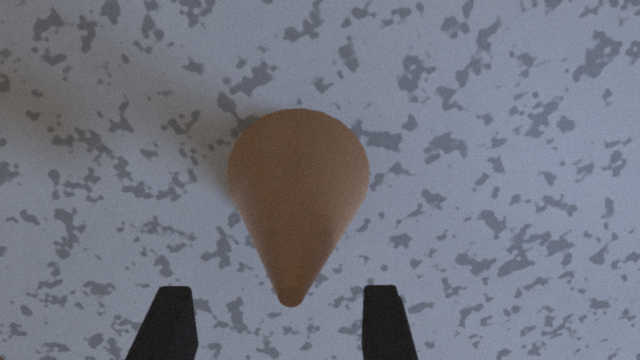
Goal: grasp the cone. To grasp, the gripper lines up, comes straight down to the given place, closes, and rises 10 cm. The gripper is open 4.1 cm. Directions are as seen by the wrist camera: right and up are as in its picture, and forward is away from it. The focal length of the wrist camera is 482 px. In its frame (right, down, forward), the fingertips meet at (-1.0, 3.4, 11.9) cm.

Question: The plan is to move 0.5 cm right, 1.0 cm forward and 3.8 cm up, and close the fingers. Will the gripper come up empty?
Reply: Yes.
